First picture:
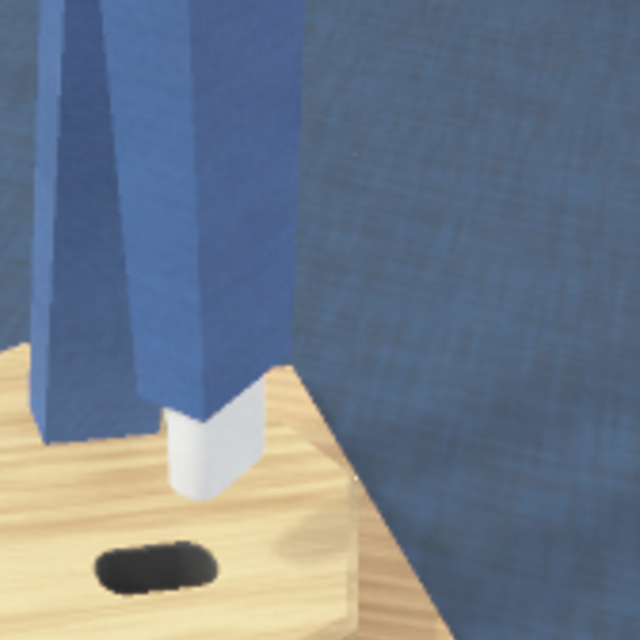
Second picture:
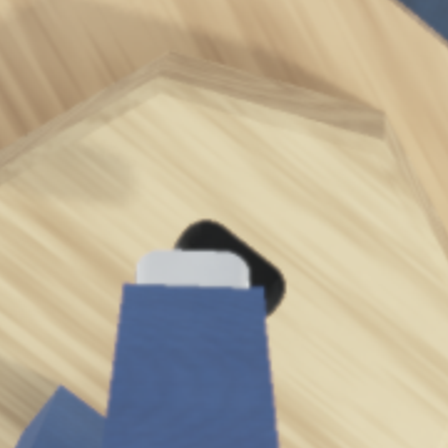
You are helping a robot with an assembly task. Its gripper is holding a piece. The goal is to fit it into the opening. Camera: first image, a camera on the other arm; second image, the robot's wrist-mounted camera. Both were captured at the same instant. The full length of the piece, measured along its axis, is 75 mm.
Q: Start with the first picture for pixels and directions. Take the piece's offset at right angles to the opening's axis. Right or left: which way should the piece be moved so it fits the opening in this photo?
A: left
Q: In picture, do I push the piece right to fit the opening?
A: No
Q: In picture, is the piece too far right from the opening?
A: Yes
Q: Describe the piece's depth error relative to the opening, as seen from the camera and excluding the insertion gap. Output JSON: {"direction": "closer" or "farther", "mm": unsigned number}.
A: {"direction": "farther", "mm": 0.8}
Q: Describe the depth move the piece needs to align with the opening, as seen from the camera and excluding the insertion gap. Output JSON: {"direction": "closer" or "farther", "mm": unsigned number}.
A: {"direction": "closer", "mm": 0.8}
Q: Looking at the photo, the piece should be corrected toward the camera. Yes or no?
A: Yes
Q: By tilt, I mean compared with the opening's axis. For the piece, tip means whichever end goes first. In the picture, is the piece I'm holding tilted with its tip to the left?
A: No
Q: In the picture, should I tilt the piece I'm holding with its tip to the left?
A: Yes
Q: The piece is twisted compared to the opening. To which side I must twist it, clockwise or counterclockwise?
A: Clockwise
